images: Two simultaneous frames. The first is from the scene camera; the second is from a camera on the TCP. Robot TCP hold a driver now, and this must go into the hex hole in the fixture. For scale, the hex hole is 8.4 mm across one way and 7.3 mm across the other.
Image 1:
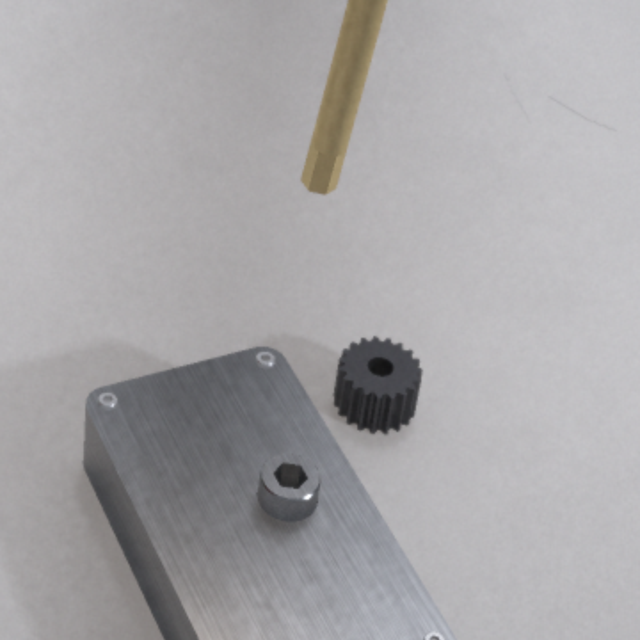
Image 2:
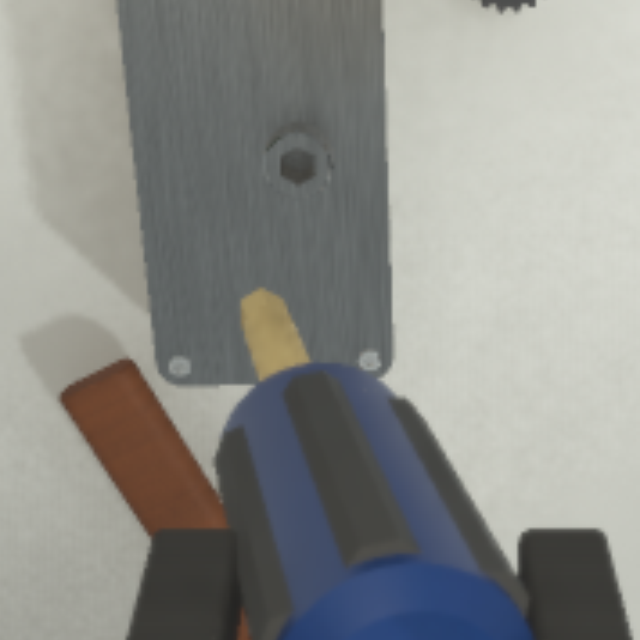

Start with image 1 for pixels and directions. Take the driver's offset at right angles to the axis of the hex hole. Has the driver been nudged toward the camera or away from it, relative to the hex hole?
Away from it

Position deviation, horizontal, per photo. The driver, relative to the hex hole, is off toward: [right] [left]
Left

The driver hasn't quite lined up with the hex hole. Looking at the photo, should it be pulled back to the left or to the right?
It should be pulled back to the right.

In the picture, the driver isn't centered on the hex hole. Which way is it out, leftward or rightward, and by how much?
Leftward, 2.8 mm

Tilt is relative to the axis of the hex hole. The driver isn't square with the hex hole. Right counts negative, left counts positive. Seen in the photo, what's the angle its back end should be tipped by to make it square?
6°

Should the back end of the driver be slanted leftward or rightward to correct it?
It should be slanted leftward.

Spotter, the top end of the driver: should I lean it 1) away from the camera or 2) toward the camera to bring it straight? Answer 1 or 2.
2

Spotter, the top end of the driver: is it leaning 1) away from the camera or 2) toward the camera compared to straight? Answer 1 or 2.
1

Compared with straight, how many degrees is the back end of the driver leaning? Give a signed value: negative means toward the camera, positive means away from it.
+10°
